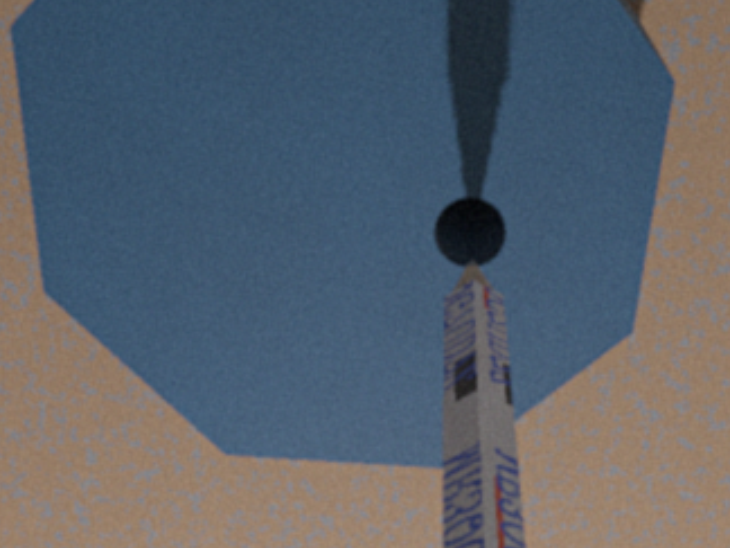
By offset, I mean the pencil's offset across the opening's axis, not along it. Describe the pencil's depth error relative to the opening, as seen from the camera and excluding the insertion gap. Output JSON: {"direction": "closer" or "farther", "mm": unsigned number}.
{"direction": "farther", "mm": 3.7}
